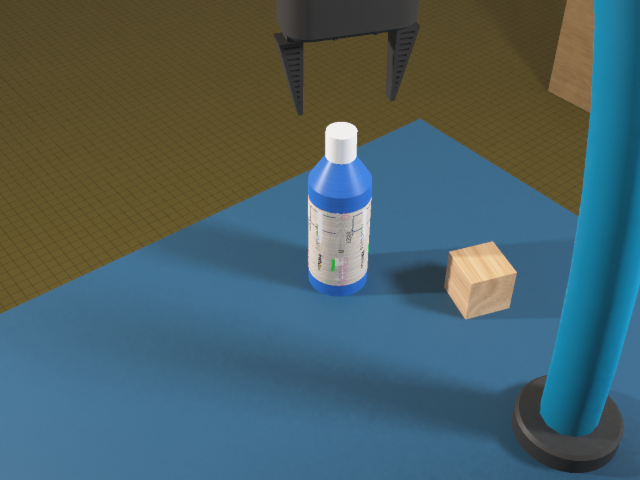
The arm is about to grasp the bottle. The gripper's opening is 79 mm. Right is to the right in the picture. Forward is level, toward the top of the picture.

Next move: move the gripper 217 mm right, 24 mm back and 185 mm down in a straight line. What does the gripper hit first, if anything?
The bottle
